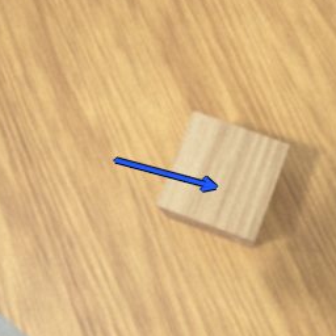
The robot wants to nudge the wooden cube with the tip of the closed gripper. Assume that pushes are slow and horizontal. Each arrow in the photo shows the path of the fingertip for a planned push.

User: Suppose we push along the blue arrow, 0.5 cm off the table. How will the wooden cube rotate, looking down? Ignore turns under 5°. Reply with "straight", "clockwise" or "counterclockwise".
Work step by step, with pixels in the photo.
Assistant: The push goes from (116, 160) to (214, 186).
In the photo, it goes mostly right.
The center of mass is at (224, 184). Projected to the push's height, it's at (224, 190).
The push's line passes through the center of mass.
Pushing right, through the center of mass, slides it with almost no turn.
Answer: straight
